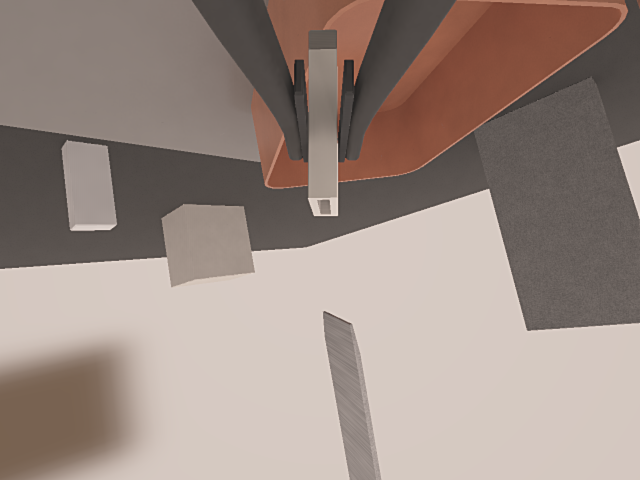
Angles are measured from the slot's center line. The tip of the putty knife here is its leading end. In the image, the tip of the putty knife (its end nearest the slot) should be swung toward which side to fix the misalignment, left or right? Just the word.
right

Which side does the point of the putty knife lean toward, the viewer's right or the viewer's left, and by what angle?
The viewer's left, 9°

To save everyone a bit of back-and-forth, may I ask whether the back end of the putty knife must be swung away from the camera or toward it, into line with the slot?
Toward

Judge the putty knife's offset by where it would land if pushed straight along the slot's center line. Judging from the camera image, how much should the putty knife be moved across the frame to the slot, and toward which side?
3 mm toward the left

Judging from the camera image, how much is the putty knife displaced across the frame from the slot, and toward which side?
3 mm toward the right
